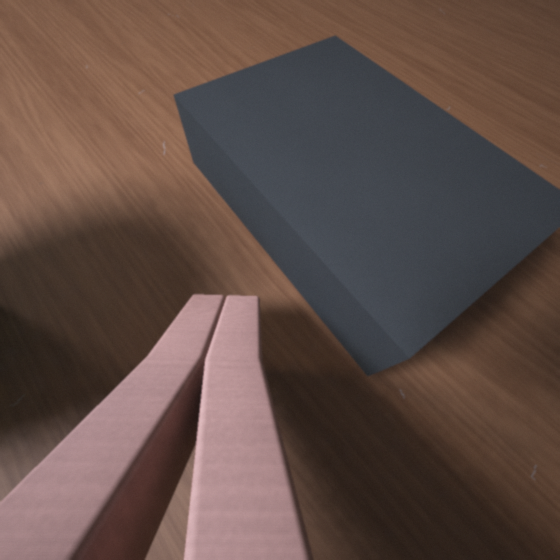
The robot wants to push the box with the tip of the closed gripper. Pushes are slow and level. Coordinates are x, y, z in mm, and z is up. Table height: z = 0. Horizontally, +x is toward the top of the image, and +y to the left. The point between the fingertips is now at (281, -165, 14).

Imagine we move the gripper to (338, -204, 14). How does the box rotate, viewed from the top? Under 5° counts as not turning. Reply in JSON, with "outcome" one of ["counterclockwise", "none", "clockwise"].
{"outcome": "none"}

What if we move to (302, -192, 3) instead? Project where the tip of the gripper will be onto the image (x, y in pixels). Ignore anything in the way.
(309, 277)
